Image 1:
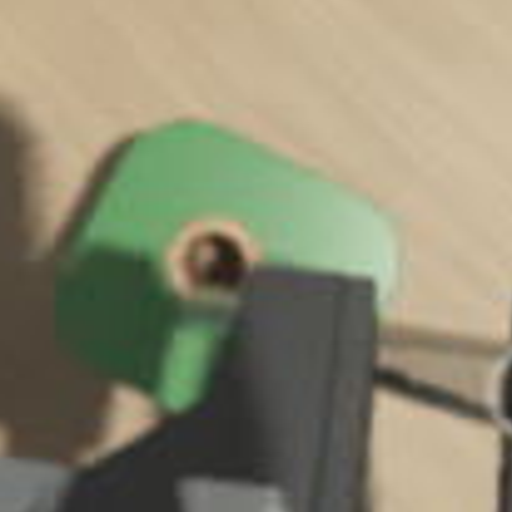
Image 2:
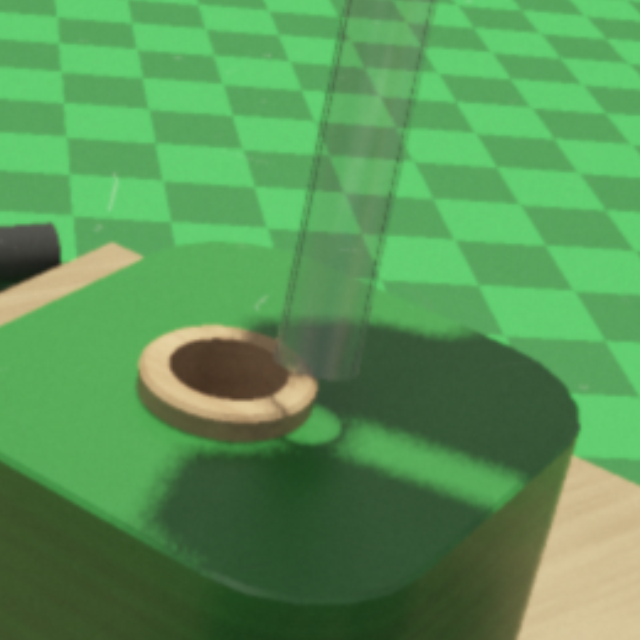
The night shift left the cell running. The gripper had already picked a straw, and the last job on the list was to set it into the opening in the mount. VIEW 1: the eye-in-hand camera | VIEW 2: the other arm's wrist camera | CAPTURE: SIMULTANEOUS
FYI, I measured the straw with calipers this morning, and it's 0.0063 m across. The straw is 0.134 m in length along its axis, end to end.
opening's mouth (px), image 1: [214, 263]
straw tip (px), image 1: [205, 307]
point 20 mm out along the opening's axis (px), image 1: [203, 263]
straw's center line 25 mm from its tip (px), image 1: [236, 316]
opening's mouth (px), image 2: [228, 368]
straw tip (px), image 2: [315, 365]
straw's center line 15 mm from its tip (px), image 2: [357, 163]
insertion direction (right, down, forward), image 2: [-0.12, 0.83, 0.54]
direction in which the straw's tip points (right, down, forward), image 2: [-0.17, 0.93, 0.34]
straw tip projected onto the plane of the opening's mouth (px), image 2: [310, 391]
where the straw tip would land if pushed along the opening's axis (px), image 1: [206, 306]
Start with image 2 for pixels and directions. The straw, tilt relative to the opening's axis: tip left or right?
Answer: left
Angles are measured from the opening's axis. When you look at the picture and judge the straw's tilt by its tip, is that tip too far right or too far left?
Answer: The tip is too far left.
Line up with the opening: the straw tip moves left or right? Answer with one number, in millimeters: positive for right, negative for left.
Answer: -6.3
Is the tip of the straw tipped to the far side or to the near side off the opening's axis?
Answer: near side
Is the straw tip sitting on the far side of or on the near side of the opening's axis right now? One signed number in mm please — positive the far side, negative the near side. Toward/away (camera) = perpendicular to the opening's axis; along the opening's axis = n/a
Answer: -1.4
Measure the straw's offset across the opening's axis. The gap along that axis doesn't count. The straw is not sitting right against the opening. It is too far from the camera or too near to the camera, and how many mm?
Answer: Too near to the camera, by 1.4 mm.
